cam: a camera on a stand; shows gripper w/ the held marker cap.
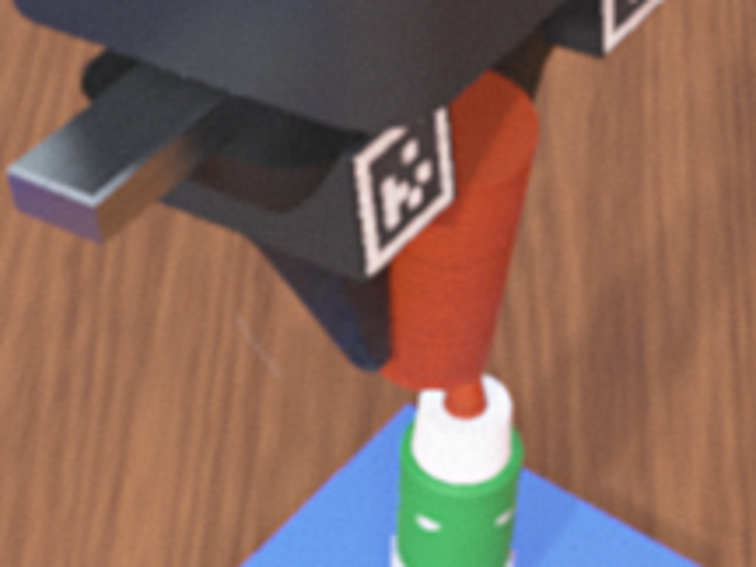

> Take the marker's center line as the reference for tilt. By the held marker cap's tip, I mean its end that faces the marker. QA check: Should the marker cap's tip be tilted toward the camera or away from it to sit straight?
The tip should be tilted 12.2° toward the camera.
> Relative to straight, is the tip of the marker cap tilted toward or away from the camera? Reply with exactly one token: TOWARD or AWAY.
AWAY
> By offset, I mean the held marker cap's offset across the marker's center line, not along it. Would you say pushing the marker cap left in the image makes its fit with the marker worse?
Yes
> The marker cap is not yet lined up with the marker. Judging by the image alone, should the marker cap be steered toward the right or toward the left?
Toward the right
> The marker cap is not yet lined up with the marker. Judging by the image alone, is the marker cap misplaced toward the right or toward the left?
Toward the left
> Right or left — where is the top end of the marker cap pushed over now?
It is pushed over to the right.
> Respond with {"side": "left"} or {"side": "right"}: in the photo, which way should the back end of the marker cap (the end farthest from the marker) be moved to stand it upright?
{"side": "left"}
